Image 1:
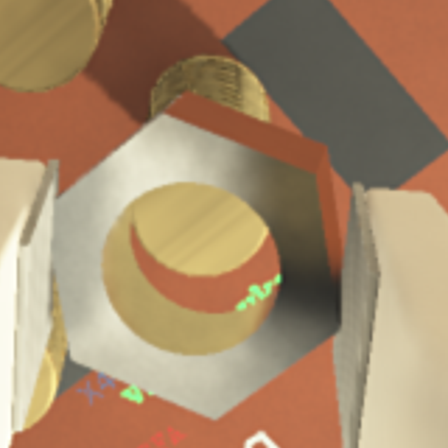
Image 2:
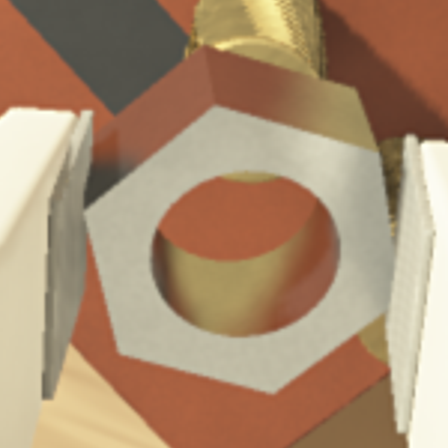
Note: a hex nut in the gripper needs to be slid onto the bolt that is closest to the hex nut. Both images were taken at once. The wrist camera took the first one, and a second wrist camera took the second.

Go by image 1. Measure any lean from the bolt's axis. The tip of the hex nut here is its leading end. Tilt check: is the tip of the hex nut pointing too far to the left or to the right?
right
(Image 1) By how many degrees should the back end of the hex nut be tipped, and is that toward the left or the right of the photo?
7.5°, toward the right.
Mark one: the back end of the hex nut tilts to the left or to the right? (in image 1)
left
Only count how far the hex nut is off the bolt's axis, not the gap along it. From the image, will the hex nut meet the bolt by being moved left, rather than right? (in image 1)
Yes
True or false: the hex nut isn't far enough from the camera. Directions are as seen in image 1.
True
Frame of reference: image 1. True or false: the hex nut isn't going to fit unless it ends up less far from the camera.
False
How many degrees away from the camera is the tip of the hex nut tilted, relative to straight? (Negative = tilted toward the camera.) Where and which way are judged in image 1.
7.6°
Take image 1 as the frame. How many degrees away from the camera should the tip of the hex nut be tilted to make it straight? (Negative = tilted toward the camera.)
-7.6°
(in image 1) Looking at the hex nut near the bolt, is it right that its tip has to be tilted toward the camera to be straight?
Yes
